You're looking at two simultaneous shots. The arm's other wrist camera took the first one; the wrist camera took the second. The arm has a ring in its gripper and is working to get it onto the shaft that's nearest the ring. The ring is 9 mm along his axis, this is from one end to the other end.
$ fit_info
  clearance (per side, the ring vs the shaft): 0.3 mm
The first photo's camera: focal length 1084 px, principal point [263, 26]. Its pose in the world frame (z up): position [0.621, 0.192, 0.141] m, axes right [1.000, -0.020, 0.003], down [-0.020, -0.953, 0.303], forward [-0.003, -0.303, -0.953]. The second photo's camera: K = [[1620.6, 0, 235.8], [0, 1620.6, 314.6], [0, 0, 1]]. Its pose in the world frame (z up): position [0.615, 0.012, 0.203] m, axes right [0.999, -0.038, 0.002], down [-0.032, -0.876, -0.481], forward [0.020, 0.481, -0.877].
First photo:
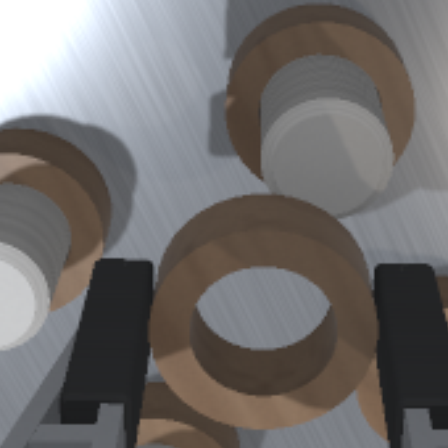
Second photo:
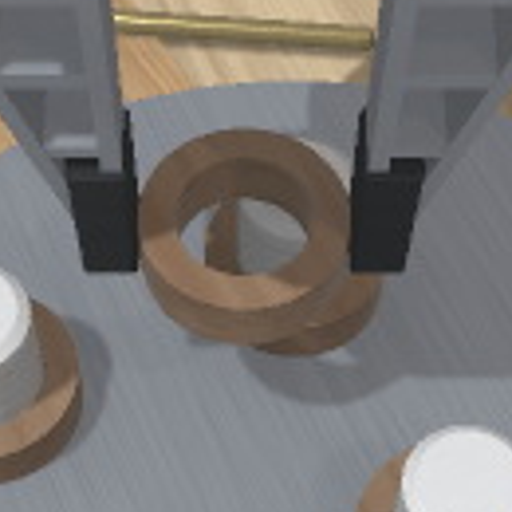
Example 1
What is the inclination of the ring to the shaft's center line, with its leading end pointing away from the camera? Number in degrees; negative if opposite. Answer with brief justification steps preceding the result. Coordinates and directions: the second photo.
If it were straight, the ring would be seen about 31° from end-on
It's seen about 31° from end-on
Its back end leans 31 - 31 = 0°
Answer: 0

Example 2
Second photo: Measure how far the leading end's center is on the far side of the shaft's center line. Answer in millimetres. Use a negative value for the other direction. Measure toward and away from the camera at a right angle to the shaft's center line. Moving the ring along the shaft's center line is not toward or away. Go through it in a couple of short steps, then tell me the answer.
The second photo: leading end at [243, 255], shaft at [300, 181]
The first photo: leading end at [263, 289], shaft at [327, 165]
Let g be the gap along the axis, d the offset away from the second photo's camera, and s the offset to the right in the second photo
s ≈ -7.1 mm
In the second photo it looks -9.9 mm out along the axis: 0.55 g + 0.83 d + 0.02 s = -9.9
In the first photo it looks 14.1 mm out along the axis: 0.43 g - 0.89 d + 0.19 s = 14.1
Solving: g = 4.9 mm, d = -15.0 mm
Answer: -15.0

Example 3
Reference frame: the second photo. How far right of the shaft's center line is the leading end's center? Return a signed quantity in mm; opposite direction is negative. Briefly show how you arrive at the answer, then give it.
Leading end at [243, 255], shaft at [300, 181]
Gap along the axis ≈ 5.0 mm
Pushed straight on, it lands at [243, 274]
Its miss has a component of 53.1 px left
Scale that way ≈ 7.44 px/mm
Offset = 53.1 / 7.44 = 7.1 mm
Answer: -7.1

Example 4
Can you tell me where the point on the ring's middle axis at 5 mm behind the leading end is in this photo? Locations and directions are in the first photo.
[263, 311]

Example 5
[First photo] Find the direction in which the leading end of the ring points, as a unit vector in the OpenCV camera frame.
[0.00, -0.30, 0.95]

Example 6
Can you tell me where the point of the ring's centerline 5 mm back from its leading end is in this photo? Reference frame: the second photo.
[244, 234]

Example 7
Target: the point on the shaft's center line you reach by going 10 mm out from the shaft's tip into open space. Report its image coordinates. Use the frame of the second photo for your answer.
[303, 139]

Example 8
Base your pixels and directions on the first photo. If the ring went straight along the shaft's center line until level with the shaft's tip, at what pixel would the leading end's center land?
[263, 268]
